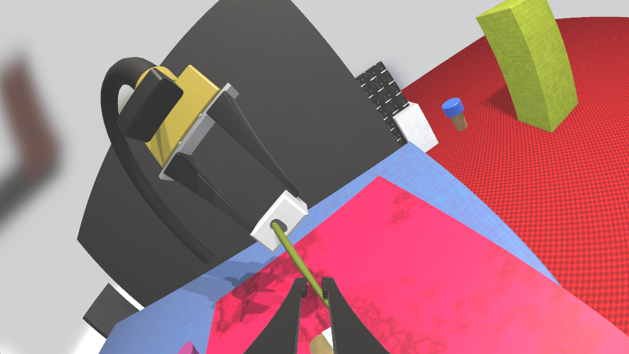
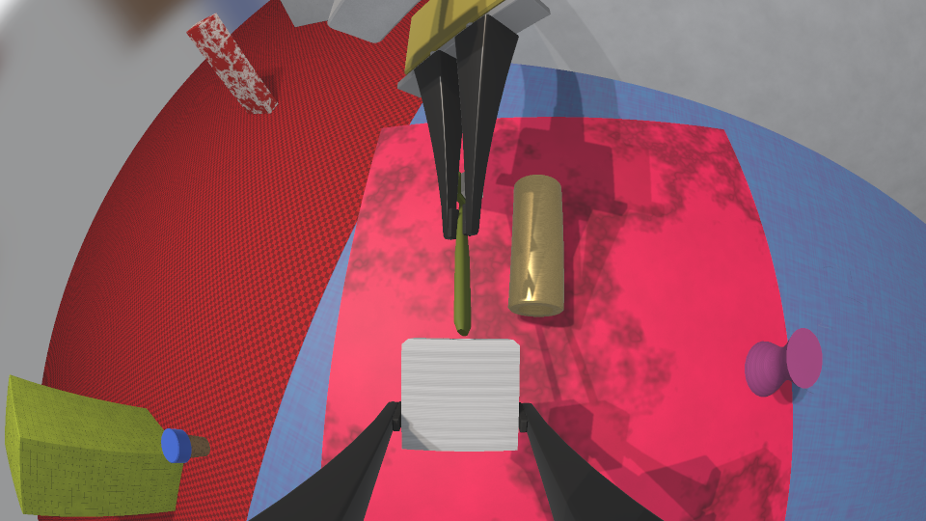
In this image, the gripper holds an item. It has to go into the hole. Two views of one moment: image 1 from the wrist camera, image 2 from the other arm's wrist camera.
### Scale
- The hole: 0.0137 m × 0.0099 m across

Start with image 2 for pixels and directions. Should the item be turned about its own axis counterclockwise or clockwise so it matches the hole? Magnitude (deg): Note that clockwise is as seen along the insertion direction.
Counterclockwise, 32°
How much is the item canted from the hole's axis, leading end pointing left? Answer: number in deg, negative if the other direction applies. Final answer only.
-1
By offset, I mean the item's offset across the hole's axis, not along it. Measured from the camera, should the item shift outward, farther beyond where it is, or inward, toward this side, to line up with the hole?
Outward
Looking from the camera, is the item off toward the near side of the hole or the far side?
Near side
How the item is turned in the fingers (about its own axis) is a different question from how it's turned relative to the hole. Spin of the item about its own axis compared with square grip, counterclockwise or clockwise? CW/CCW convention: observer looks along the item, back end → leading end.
Counterclockwise
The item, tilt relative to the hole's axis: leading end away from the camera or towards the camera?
Towards
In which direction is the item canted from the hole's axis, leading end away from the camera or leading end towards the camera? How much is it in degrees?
Towards, 34°
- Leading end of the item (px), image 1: x=274, y=224
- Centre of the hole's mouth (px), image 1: x=278, y=227
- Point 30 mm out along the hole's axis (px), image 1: x=274, y=241
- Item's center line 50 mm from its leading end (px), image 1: x=306, y=274
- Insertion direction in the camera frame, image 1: [-0.07, -0.07, 1.00]
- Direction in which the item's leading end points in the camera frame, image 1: [-0.49, -0.42, 0.77]
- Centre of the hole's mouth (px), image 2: x=462, y=339
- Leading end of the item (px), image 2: x=462, y=332
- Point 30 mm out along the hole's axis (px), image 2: x=463, y=261
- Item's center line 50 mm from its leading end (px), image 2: x=462, y=243
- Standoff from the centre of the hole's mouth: 2.5 mm
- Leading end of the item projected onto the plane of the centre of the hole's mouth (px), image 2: x=462, y=339
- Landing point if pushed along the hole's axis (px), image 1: x=274, y=223
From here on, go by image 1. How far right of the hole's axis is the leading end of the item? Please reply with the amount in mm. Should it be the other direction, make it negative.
-3.5
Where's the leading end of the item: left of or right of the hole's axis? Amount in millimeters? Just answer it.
Left, 3.5 mm
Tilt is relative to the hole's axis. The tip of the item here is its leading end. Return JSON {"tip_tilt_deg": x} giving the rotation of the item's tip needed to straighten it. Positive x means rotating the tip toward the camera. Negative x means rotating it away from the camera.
{"tip_tilt_deg": -13}
